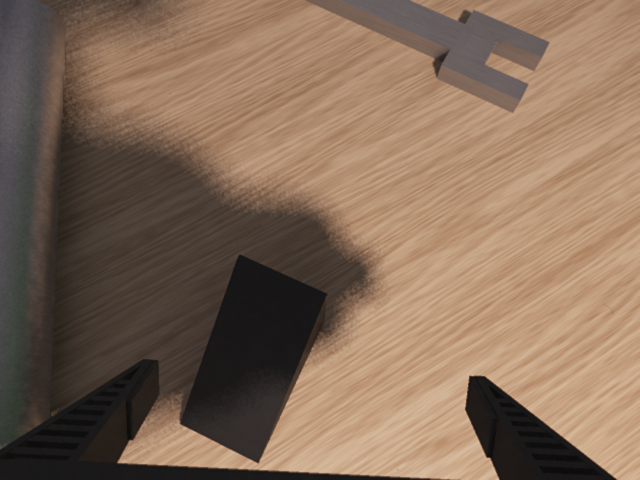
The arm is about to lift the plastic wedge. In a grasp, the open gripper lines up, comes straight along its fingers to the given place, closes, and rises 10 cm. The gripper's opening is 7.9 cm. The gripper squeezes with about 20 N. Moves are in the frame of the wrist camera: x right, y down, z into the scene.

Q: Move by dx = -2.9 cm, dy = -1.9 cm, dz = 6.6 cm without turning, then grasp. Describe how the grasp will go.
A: It's held firmly, and lifts cleanly.

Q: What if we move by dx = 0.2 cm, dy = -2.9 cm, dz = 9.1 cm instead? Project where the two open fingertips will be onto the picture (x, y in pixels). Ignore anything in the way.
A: [227, 254] and [414, 264]
